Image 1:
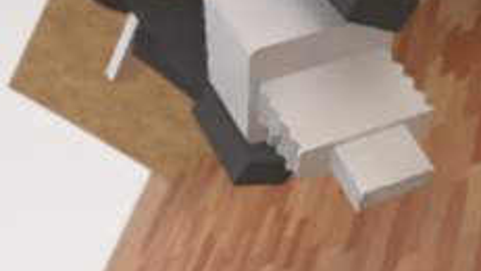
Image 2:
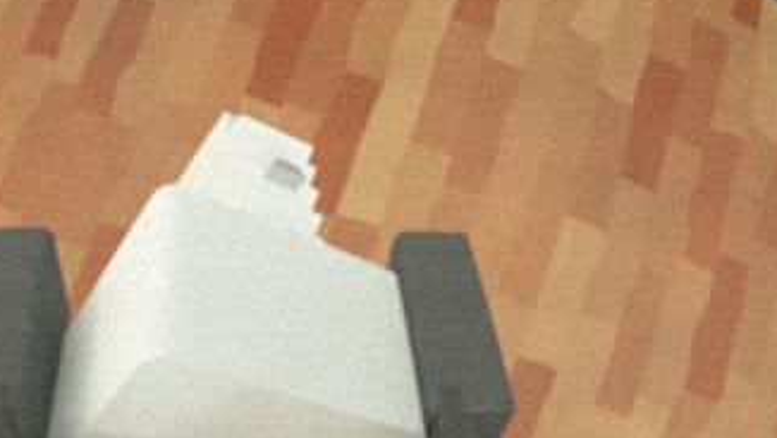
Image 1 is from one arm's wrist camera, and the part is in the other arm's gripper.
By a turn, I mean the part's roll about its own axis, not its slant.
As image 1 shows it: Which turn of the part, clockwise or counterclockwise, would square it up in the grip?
clockwise
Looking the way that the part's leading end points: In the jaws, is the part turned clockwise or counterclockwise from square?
clockwise
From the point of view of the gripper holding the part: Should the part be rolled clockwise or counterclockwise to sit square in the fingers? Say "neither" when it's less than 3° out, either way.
counterclockwise
